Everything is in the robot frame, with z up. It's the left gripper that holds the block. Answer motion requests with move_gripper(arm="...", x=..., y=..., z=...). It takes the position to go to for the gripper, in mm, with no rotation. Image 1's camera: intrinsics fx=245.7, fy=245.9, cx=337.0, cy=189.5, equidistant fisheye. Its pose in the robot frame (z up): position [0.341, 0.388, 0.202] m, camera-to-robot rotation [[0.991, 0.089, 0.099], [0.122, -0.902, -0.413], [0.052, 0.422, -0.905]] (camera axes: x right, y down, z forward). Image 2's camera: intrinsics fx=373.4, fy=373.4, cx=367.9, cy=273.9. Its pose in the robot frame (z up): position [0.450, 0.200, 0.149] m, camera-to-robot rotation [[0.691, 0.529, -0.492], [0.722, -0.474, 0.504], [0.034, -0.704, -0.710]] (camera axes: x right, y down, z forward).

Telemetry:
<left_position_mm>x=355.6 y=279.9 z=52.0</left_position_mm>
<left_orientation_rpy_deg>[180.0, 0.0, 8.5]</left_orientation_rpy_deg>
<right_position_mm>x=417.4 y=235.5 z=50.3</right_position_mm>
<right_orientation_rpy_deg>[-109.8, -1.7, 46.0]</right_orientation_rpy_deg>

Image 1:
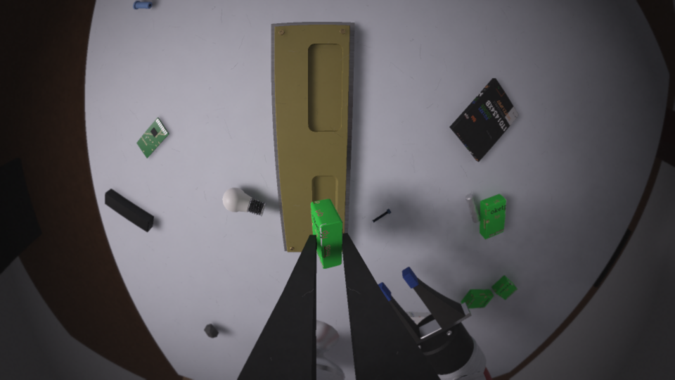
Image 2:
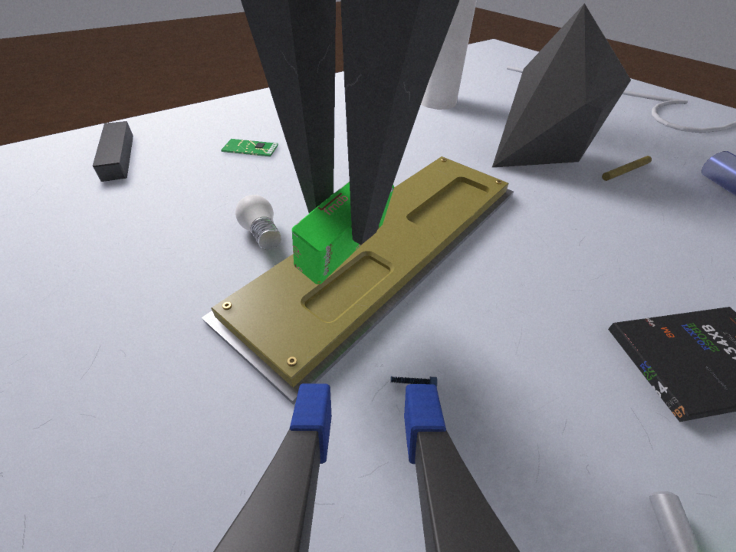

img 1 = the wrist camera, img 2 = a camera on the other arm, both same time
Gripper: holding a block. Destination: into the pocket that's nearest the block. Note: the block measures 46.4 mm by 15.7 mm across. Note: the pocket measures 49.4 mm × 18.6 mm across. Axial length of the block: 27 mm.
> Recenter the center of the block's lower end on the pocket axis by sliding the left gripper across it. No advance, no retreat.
move_gripper(arm="left", x=358.2, y=283.3, z=52.0)
